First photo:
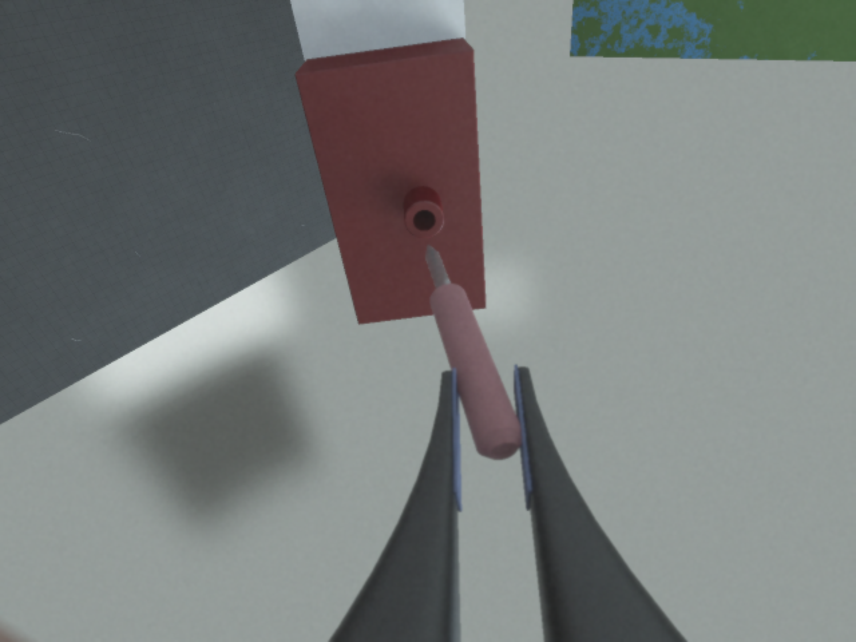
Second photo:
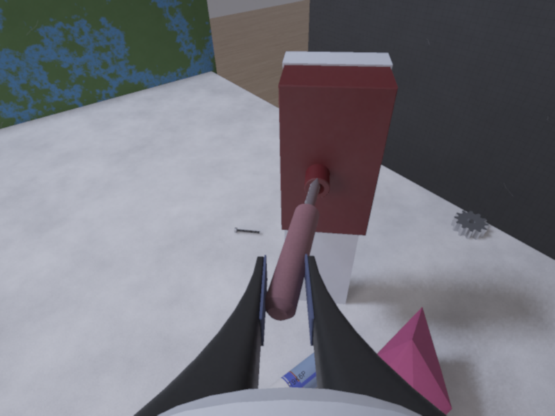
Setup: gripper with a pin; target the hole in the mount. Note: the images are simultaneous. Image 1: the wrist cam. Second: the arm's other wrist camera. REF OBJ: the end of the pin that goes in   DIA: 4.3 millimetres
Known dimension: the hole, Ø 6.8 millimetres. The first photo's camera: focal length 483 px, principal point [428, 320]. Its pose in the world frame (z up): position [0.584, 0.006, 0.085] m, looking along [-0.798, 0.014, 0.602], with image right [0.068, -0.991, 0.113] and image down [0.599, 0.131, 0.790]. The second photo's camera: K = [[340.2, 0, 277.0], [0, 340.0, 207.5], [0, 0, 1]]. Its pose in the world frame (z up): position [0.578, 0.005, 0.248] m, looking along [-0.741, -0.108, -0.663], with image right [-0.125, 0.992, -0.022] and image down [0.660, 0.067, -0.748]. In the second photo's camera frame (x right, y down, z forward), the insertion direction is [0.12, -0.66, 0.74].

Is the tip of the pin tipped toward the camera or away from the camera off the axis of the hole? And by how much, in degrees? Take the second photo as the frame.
Away, 5.1°
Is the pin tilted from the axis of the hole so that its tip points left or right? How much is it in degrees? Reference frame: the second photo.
Right, 7.0°
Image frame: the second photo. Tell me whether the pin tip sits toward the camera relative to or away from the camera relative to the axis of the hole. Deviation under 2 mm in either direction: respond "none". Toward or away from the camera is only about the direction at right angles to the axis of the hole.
Toward
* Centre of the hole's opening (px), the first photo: [424, 220]
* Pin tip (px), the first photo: [428, 244]
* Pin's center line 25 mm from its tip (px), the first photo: [446, 294]
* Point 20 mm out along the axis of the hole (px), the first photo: [428, 253]
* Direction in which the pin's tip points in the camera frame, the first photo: [-0.19, -0.65, 0.74]
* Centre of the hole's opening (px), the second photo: [317, 188]
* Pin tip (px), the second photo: [317, 178]
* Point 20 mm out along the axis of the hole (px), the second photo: [315, 217]
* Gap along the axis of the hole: 1.9 mm
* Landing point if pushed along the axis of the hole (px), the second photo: [317, 176]
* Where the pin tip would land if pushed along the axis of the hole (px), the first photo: [427, 242]
